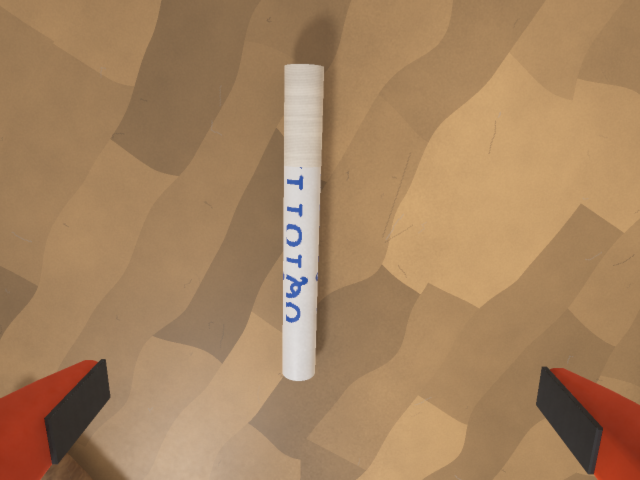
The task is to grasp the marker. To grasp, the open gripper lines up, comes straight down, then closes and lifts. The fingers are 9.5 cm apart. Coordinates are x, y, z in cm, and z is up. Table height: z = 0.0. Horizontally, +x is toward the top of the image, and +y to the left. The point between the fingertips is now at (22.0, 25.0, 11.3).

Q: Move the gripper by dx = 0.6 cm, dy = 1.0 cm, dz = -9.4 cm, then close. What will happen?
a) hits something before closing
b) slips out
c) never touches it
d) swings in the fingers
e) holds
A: c

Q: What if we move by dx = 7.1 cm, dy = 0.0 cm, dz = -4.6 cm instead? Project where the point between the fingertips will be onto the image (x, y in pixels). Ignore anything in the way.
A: (324, 67)

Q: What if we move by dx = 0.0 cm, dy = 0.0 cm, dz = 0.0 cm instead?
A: (322, 381)

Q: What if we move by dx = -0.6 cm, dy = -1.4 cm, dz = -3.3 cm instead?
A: (368, 335)

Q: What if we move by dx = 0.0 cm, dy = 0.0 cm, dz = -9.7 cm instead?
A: (324, 255)

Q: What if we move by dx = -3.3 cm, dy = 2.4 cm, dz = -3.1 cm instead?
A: (244, 419)

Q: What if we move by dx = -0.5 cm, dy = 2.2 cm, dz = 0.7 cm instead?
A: (218, 420)
